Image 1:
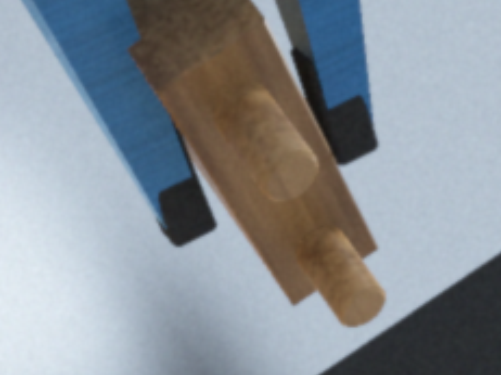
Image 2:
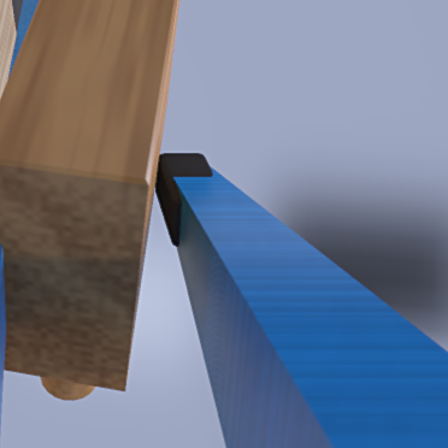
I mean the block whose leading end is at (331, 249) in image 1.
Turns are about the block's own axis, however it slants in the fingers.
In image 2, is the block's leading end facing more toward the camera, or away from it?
away
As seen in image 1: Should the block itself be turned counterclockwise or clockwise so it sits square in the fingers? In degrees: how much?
12° clockwise
